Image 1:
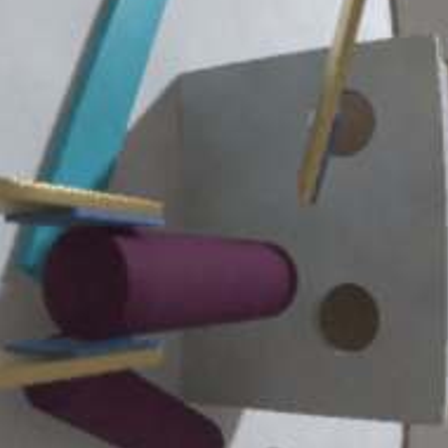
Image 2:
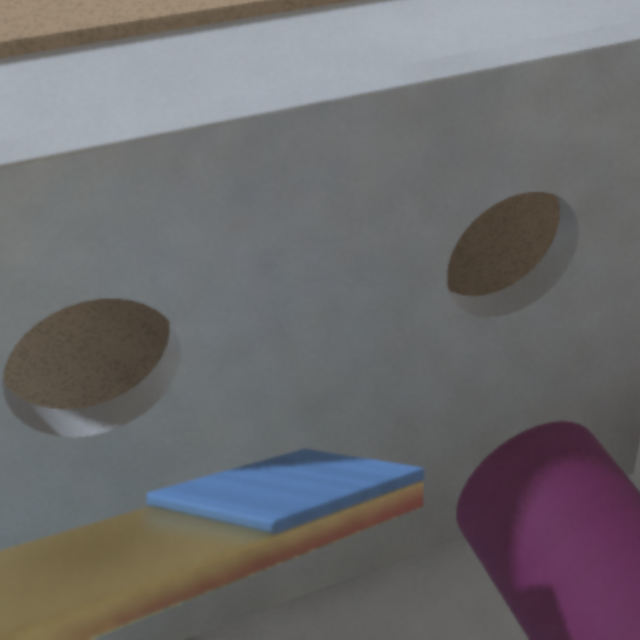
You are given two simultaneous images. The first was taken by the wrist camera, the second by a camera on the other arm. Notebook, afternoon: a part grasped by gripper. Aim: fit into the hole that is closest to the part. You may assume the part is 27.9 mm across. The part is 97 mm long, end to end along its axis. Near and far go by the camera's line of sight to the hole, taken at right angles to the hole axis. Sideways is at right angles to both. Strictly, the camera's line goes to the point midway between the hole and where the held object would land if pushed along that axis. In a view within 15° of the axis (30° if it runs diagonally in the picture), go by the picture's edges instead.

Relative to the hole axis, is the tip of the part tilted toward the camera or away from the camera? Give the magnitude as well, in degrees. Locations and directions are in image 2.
0°
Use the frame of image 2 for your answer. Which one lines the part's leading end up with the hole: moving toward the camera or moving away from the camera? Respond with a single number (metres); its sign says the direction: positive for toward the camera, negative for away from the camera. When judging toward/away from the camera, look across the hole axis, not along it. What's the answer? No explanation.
0.009
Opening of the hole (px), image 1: (345, 318)
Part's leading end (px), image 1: (262, 280)
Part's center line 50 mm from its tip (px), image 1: (188, 281)
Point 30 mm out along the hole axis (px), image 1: (318, 323)
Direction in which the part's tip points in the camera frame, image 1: [0.56, -0.01, 0.83]
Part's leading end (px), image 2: (528, 484)
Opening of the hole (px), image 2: (514, 256)
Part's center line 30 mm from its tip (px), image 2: (628, 624)
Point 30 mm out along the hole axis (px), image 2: (600, 354)
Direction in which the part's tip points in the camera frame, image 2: [-0.44, -0.51, 0.74]
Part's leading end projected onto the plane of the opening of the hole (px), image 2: (437, 355)
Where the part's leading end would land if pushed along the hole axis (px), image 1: (300, 279)
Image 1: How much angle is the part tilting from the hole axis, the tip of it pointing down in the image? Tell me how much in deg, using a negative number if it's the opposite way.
0
